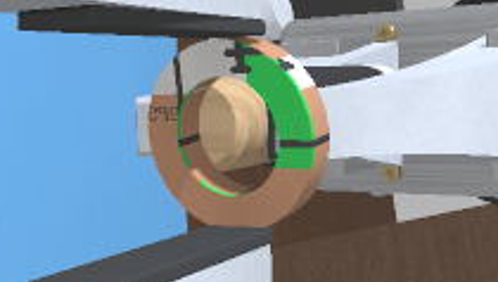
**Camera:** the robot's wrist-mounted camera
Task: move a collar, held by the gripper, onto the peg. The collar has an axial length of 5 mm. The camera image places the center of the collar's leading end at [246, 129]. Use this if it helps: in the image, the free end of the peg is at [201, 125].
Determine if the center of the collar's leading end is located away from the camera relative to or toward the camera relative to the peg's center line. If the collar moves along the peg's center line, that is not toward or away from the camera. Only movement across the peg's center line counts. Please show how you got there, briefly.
Leading end at [246, 129], peg at [201, 125]
Gap along the axis ≈ 3.4 mm
Pushed straight on, it lands at [259, 127]
Its miss has a component of 57.4 px toward the camera
Scale that way ≈ 6.01 px/mm
Offset = 57.4 / 6.01 = 9.6 mm
Answer: toward

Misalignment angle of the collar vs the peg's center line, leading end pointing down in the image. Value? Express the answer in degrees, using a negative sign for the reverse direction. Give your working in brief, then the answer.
Leading end at [246, 129]
10 mm back along its center line: [203, 144]
If it were straight, that would be at [206, 134]
The difference has a component of 9.6 px down in the image
At about 7.93 px/mm, that's 9.6 / 7.93 = 1.2 mm
Its tail end leans asin(1.2 / 10) = 7° that way, so its leading end points up in the image
Answer: -7

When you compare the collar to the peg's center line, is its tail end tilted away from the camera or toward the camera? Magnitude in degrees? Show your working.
Leading end at [246, 129]
10 mm back along its center line: [203, 144]
If it were straight, that would be at [206, 134]
The difference has a component of 4.3 px away from the camera
At about 6.68 px/mm, that's 4.3 / 6.68 = 0.6 mm
Its tail end leans asin(0.6 / 10) = 3° that way, so its leading end points toward the camera
Answer: 3° away
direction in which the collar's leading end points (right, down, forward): [0.46, -0.14, 0.88]
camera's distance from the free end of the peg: 12.7 cm
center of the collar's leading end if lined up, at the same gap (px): [187, 127]
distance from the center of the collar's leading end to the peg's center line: 9.6 mm
